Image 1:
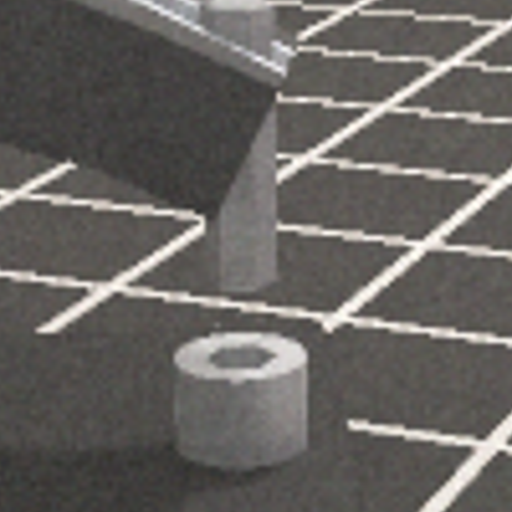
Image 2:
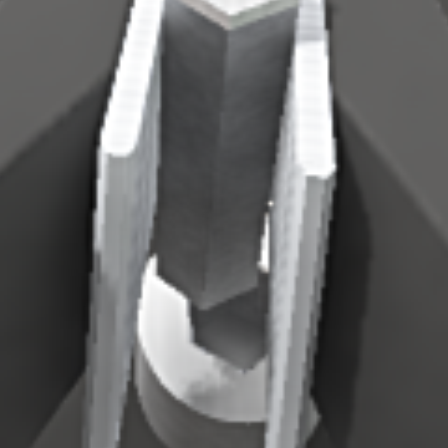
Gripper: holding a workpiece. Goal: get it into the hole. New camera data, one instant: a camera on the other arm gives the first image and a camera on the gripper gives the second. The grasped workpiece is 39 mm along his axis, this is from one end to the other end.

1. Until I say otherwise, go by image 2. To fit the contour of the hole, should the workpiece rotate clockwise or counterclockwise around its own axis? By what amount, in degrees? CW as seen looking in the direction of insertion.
counterclockwise, 9 deg
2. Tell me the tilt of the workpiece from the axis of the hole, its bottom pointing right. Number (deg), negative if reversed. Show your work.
Bottom at (207, 254)
30 mm back along its center line: (227, 40)
If it were straight, that would be at (227, 40)
The difference has a component of 0.0 px left
At about 15.2 px/mm, that's 0.0 / 15.2 = 0.0 mm
Its back end leans asin(0.0 / 30) = 0° that way
Answer: 0
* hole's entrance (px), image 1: (240, 356)
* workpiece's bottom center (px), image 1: (242, 282)
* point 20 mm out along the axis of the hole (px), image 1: (237, 213)
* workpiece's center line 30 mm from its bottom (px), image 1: (238, 64)
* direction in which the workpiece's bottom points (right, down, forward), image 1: [0.00, 0.95, 0.32]
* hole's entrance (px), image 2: (239, 310)
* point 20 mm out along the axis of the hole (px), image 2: (255, 194)
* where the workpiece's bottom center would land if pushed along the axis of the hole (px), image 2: (202, 304)
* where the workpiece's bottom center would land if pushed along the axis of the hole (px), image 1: (243, 347)
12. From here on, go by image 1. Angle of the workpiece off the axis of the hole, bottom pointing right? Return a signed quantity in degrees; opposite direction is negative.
0
